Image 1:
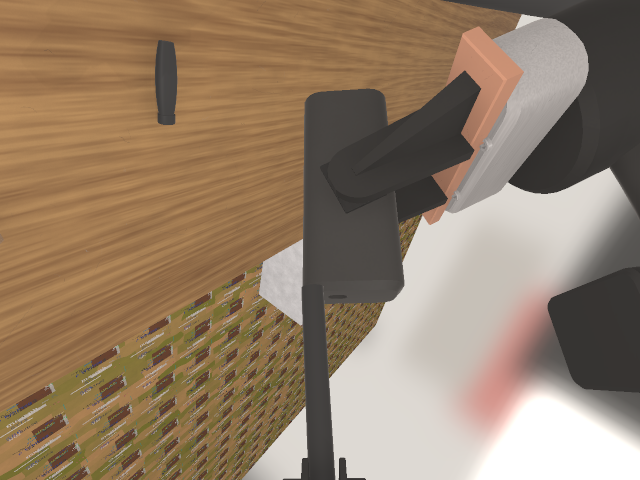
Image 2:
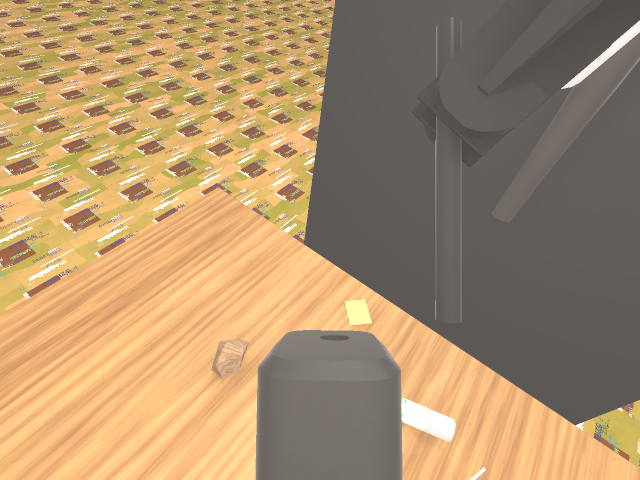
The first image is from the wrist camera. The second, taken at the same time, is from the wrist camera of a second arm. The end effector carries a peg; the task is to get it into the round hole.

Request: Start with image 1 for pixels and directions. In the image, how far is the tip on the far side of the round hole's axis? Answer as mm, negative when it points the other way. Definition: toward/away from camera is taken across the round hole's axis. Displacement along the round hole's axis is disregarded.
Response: -25.9
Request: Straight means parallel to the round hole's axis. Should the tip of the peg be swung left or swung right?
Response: It should be swung right.
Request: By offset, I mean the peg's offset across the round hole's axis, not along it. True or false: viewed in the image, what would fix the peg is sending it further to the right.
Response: True
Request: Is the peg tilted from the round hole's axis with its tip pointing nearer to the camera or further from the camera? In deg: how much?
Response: Further, 1°
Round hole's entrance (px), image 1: (337,297)
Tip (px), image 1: (312,287)
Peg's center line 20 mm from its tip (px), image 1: (316,369)
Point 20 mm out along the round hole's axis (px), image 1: (339,361)
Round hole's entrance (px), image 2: (334,337)
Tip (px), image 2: (448,320)
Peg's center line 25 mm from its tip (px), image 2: (448,212)
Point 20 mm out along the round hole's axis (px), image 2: (334,244)
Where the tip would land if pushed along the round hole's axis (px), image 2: (448,333)
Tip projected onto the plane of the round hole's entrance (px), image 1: (312,275)
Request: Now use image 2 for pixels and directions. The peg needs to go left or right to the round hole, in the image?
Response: Left
